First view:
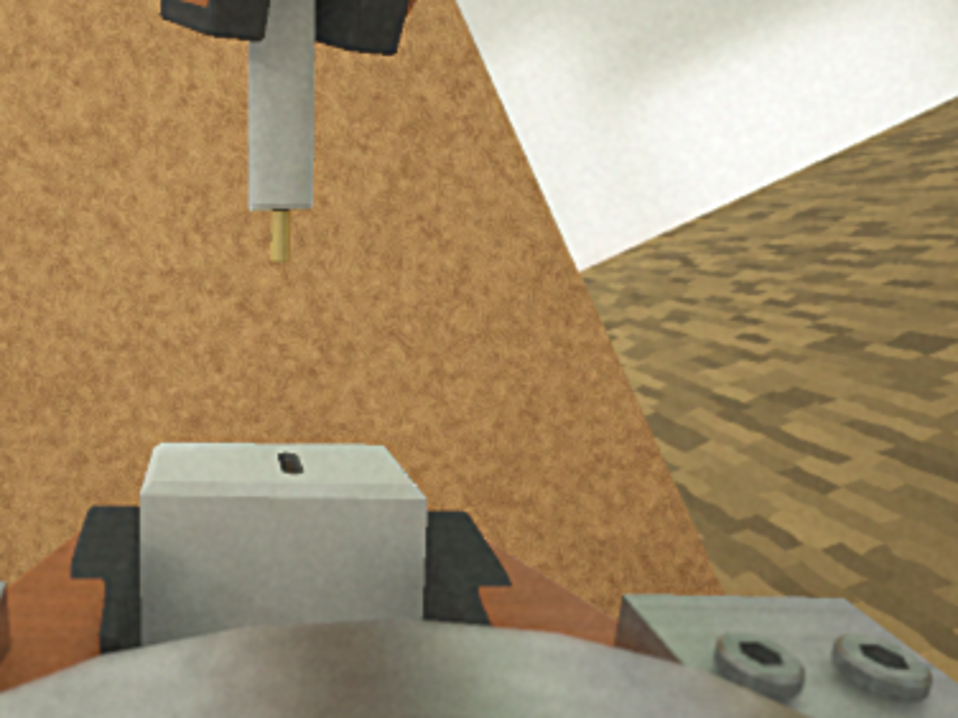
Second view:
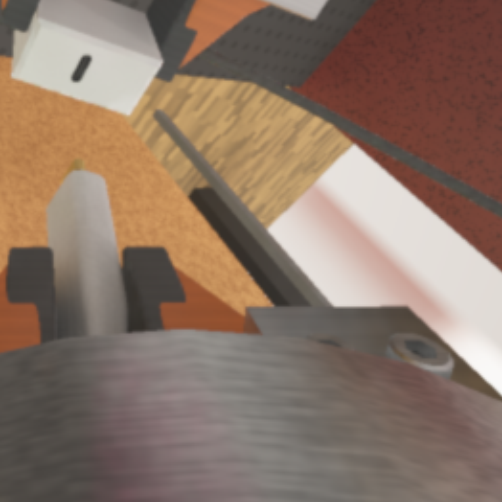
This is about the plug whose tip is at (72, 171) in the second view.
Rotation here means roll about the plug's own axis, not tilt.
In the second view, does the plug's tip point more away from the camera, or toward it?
Away
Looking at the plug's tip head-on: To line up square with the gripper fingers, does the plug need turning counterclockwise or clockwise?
Clockwise
